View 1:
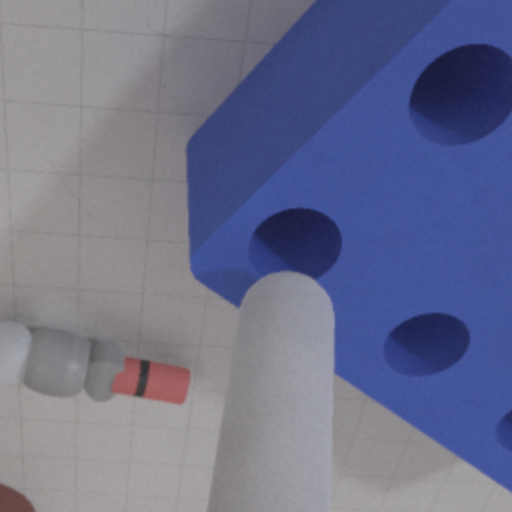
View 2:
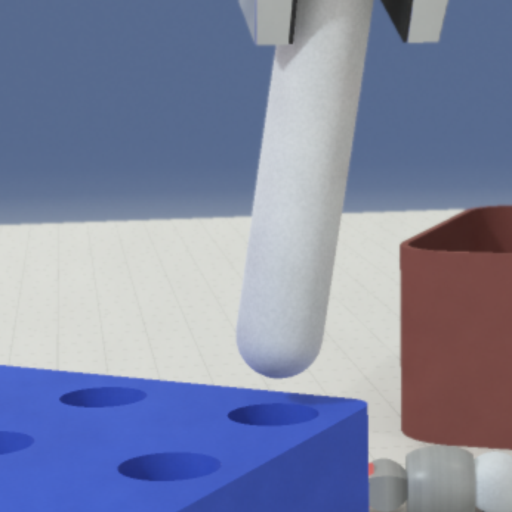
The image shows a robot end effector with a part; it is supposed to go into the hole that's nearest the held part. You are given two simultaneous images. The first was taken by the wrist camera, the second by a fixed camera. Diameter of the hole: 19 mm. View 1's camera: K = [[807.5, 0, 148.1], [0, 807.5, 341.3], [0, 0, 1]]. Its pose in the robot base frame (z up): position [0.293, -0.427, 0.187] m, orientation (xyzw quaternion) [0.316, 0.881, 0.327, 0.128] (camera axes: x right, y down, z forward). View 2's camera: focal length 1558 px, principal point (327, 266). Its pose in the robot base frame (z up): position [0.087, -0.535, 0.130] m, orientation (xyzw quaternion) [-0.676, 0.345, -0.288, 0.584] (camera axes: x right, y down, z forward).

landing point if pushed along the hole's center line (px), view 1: (284, 271)
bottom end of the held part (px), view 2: (273, 376)
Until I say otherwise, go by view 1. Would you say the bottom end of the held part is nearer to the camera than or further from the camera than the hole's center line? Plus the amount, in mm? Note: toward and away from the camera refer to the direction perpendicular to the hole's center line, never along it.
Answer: 5 mm further
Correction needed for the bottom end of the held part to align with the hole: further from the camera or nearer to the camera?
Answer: nearer
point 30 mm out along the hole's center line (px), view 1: (314, 345)
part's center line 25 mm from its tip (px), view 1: (280, 374)
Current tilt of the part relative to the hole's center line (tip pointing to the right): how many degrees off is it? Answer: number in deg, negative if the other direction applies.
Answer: 9
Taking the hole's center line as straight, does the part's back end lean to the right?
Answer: no
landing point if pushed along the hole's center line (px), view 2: (273, 407)
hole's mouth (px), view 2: (273, 414)
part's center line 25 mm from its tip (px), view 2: (290, 260)
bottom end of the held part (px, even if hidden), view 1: (288, 291)
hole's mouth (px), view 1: (294, 248)
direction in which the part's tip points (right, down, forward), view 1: [0.18, -0.65, 0.74]
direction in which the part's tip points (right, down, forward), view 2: [-0.15, 0.98, 0.11]
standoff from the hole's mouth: 7 mm
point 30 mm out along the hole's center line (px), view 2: (270, 272)
